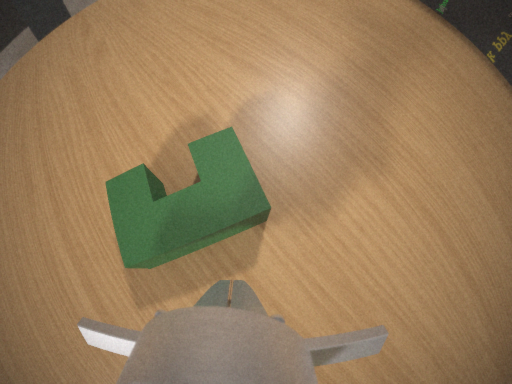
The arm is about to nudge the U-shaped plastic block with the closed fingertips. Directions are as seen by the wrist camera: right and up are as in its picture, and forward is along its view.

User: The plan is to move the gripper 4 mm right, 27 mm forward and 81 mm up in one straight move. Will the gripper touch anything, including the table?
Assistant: Yes
